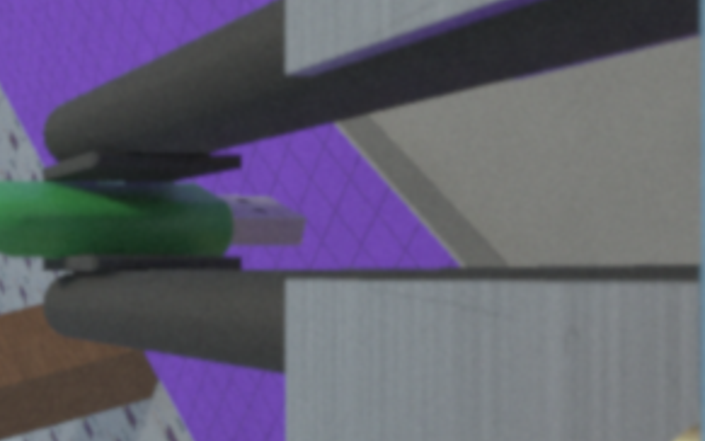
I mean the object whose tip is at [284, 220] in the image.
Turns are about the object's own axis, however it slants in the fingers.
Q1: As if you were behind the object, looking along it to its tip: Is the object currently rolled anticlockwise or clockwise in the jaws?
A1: Clockwise
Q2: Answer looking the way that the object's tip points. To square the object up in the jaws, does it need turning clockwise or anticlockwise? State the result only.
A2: Anticlockwise
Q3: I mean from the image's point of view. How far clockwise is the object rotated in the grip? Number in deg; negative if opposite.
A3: 19.2
